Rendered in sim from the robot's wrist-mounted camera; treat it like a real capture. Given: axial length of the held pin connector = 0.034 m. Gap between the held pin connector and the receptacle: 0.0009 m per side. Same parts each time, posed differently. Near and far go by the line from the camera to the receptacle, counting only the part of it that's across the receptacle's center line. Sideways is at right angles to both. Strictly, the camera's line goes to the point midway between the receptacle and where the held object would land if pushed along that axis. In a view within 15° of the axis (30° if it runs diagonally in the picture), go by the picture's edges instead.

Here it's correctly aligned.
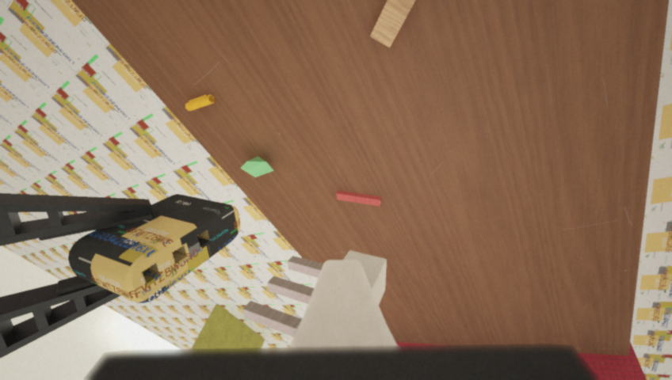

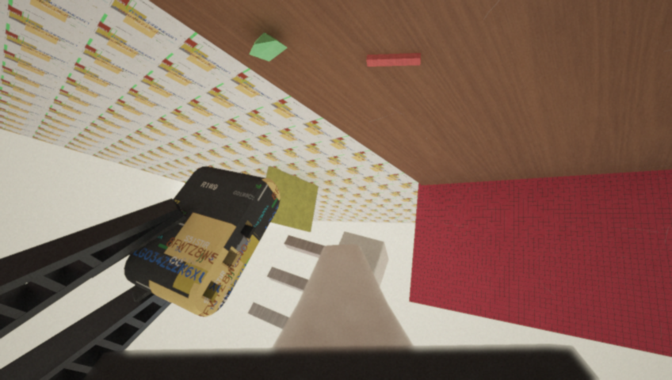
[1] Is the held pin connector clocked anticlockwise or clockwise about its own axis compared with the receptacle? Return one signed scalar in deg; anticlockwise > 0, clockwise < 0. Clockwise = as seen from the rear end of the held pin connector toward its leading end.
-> 0
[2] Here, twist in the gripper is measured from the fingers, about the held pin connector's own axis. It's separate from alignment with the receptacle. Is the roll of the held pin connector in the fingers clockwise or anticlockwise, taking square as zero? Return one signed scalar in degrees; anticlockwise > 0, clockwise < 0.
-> 32

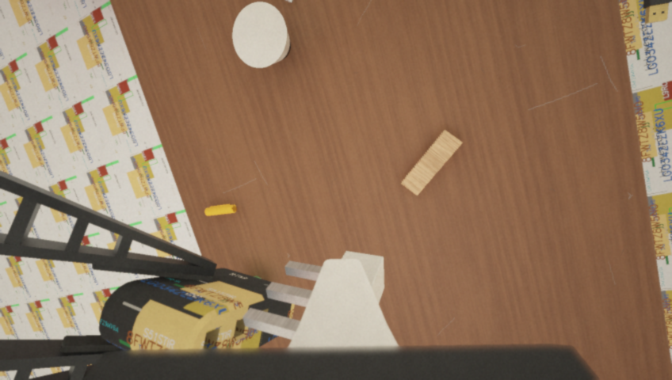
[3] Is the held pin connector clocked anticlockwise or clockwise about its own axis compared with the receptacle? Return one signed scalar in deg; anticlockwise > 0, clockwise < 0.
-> 31
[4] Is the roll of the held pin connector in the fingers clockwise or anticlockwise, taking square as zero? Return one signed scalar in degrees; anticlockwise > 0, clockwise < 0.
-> 0
